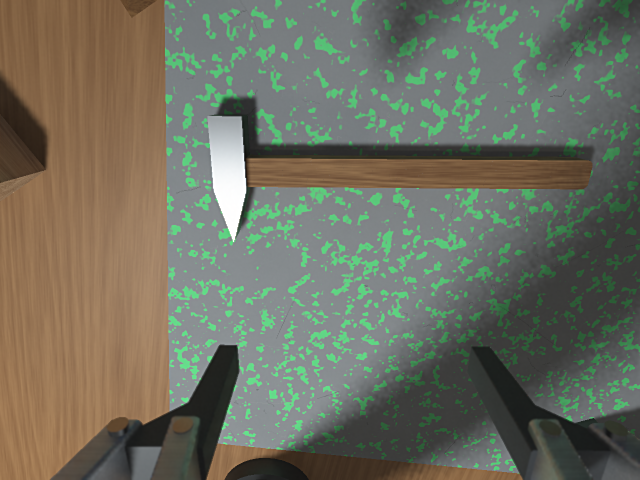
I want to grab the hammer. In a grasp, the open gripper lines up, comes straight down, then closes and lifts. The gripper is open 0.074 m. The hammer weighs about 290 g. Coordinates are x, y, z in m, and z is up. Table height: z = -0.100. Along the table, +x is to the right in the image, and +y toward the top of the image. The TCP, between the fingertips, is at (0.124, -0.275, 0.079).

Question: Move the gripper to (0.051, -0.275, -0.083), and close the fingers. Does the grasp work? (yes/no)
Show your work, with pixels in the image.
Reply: Open fingertips: (181, 214) and (285, 214)
Their height above the table: 0.017 m
Way in: clear.
The fingers overlap it by 0.005 m from their tips.
Width at the pads: 0.013 m
Once gripped, the pads press on it about 15° from head-on.
Weight: about 290 g
Center of mass: (260, 167), 0.037 m horizontally from the middle of where it's gripped
The pads can hold that.
Answer: yes
